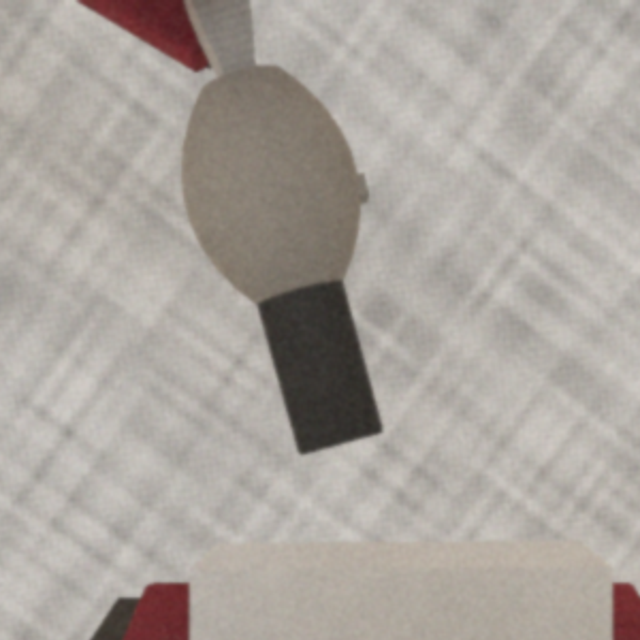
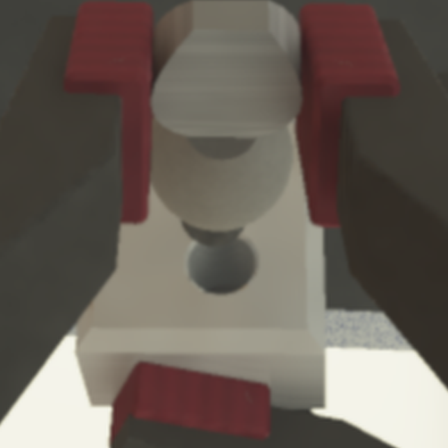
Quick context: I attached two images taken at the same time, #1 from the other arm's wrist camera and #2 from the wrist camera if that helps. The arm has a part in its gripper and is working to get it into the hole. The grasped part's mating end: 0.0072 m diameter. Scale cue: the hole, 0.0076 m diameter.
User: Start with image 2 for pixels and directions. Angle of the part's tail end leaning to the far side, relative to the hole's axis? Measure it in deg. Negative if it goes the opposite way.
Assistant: -15.8

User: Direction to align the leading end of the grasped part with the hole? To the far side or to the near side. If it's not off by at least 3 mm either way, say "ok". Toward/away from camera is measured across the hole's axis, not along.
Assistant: ok

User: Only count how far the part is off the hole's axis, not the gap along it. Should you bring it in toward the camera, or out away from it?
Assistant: In toward the camera

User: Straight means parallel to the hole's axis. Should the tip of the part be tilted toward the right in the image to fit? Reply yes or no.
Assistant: yes

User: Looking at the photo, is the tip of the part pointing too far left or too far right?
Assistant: It's pointing too far left.
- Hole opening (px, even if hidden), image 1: (328, 544)
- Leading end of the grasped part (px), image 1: (341, 444)
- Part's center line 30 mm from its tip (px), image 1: (239, 75)
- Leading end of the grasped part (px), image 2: (213, 214)
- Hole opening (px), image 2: (221, 261)
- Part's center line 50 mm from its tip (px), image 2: (229, 33)
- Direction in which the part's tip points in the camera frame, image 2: [0.01, 0.43, 0.90]
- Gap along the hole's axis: 8.1 mm
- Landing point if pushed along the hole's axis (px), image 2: (217, 252)
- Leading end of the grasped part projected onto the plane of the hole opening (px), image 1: (342, 544)
